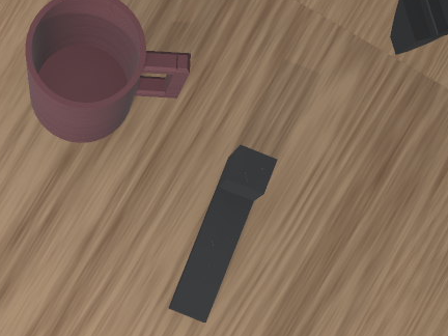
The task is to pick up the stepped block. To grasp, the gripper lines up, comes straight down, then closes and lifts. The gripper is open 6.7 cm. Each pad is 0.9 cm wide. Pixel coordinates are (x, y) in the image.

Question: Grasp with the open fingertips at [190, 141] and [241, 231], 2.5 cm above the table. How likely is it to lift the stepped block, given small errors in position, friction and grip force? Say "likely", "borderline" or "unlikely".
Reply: unlikely
